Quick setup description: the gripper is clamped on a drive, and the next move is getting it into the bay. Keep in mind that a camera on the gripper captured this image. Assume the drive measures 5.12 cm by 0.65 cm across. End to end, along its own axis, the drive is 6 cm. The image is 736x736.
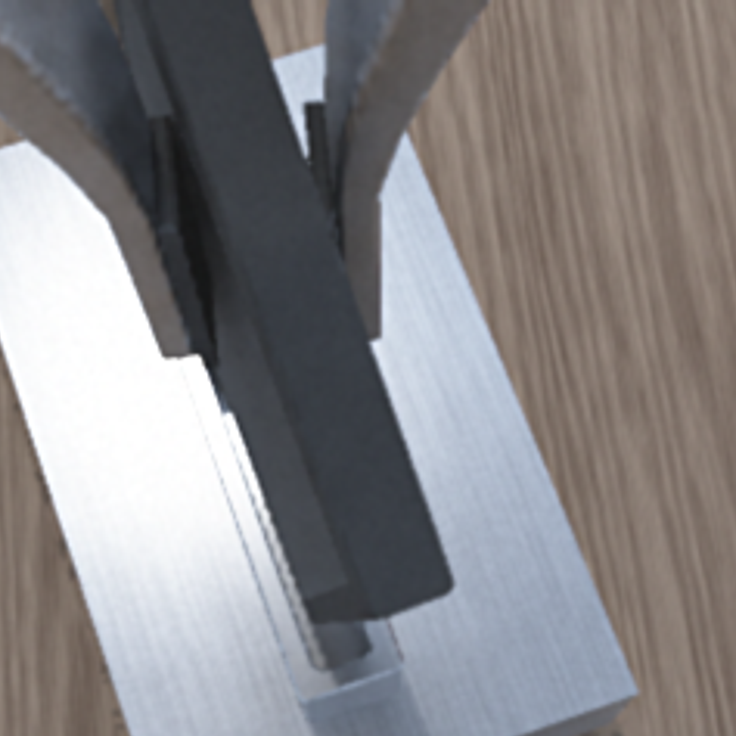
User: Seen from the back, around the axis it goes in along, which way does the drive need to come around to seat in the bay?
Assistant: Clockwise

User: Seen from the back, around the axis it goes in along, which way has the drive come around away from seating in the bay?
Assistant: Counterclockwise

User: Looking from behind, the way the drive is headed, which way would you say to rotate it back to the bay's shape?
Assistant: Clockwise.

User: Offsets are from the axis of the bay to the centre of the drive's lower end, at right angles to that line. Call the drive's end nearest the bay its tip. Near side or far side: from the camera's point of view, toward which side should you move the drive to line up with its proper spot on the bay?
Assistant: Near side

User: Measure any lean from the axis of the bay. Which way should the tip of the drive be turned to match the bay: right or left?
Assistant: Right

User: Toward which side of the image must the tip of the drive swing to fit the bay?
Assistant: Right

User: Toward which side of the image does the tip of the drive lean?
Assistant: Left

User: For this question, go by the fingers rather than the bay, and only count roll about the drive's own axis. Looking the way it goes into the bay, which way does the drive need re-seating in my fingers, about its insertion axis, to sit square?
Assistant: Clockwise

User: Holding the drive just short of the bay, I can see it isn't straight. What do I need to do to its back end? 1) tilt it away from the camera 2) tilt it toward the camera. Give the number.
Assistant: 1

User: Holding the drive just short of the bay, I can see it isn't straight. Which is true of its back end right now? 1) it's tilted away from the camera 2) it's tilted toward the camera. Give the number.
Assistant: 2
